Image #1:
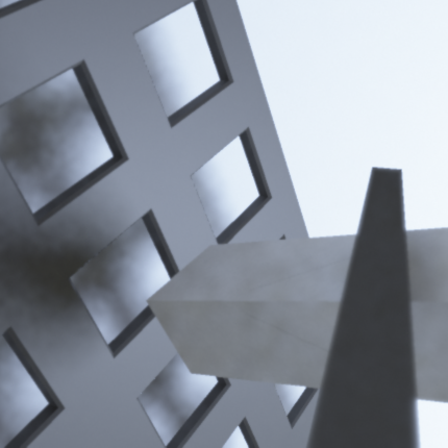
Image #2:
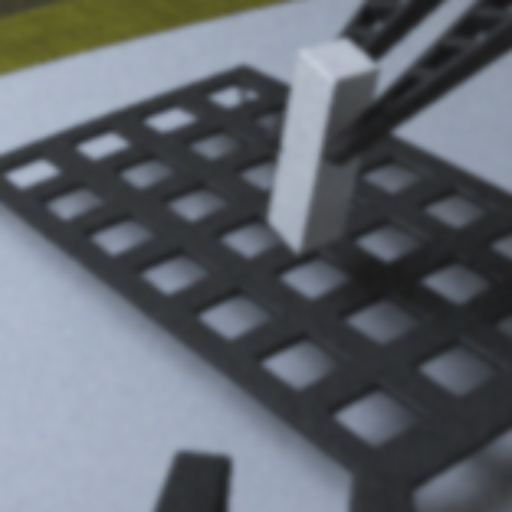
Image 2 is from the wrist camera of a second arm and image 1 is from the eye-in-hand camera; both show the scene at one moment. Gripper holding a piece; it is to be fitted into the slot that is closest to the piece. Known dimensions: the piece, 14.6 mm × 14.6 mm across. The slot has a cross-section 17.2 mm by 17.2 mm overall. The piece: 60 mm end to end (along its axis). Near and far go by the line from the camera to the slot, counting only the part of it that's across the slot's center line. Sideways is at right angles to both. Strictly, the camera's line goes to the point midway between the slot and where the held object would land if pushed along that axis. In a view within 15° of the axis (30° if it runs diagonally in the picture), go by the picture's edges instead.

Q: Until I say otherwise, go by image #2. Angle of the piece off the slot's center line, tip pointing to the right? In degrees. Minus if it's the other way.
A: -10

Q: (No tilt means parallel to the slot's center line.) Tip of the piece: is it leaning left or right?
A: Left.
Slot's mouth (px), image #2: (315, 272)
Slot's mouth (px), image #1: (132, 282)

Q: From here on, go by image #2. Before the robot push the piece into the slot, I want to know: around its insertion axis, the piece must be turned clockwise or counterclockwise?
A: Counterclockwise

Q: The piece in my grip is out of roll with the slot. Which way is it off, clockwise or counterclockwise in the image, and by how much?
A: Clockwise, by 4°.
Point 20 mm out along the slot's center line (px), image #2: (313, 212)

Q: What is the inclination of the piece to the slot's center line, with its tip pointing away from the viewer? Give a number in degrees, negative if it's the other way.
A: 12

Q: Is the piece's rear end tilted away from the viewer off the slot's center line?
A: No

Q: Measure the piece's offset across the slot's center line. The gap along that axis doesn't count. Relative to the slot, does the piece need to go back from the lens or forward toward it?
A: Forward toward the lens, 1.8 mm.
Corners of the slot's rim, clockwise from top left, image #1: (72, 278), (150, 212), (183, 285), (115, 354)
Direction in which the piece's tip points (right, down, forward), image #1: [-0.79, 0.14, 0.60]
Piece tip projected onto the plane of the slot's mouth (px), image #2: (305, 269)
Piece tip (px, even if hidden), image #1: (198, 307)
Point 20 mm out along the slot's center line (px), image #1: (220, 306)
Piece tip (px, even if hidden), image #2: (304, 230)
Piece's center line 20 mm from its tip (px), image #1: (282, 308)
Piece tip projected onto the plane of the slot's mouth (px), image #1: (144, 291)
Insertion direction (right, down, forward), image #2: [0.05, 0.76, 0.65]
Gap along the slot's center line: 13.0 mm
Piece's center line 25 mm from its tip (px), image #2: (318, 163)
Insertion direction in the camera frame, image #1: [-0.87, -0.09, 0.48]
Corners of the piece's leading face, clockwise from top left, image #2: (271, 223), (309, 208), (337, 238), (298, 253)

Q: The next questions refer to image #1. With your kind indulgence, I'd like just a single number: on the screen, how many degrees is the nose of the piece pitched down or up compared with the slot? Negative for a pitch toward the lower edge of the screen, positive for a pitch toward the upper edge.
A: -9°

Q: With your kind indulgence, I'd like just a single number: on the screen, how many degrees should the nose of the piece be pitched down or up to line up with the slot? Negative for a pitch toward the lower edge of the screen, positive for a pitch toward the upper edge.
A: +9°

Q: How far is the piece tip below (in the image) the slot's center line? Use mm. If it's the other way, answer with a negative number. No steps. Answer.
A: 1.0

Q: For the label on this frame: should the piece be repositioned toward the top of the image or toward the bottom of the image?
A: Top
